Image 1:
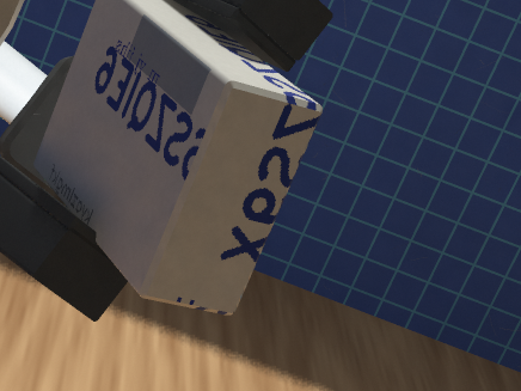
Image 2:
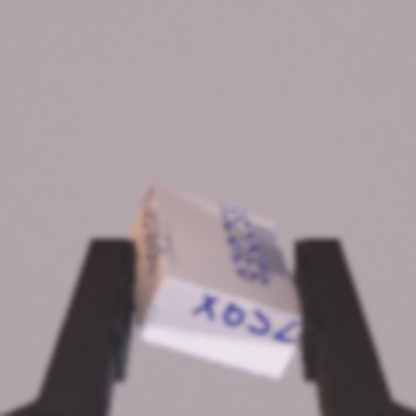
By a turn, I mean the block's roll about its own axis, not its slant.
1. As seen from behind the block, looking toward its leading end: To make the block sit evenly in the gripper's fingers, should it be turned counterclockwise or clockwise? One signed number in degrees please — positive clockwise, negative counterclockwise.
-22

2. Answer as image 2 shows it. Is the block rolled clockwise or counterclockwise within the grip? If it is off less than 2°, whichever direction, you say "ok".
Clockwise
